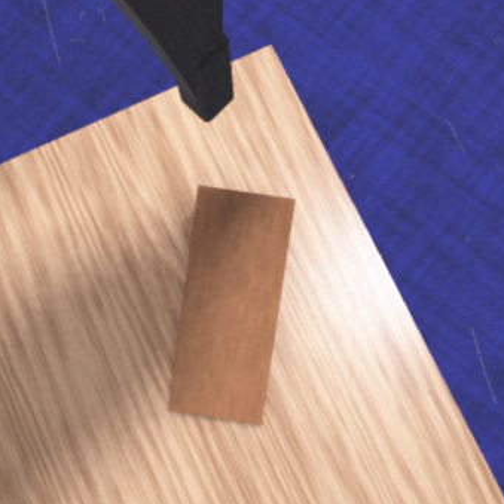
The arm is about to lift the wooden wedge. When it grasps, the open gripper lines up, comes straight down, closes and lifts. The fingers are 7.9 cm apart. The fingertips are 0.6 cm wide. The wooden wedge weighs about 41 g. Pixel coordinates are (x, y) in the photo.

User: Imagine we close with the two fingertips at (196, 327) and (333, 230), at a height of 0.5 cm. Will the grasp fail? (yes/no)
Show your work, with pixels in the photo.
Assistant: Way in: a finger hits the wooden wedge at (188, 319).
Answer: yes
